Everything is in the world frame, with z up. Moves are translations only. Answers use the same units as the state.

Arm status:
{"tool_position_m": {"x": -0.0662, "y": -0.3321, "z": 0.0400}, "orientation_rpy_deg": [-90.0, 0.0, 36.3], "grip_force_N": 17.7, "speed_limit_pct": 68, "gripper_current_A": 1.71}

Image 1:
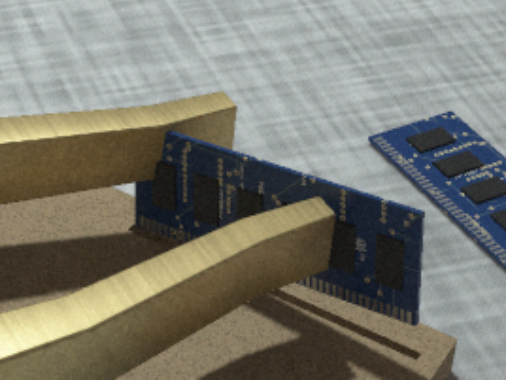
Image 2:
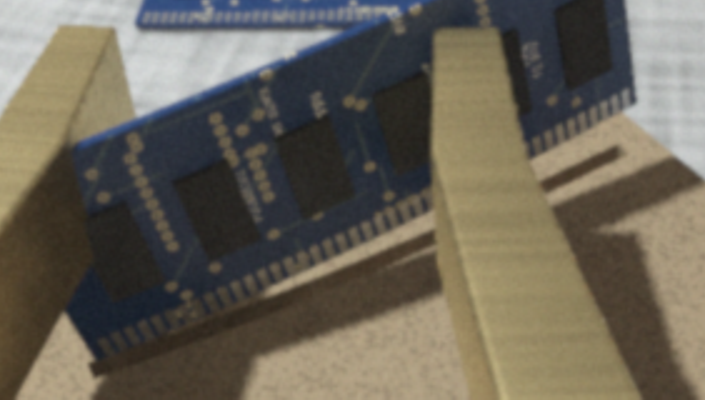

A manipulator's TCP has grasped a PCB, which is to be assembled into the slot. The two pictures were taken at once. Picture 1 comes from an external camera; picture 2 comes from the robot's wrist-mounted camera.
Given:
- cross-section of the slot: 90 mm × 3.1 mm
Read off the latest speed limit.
68%
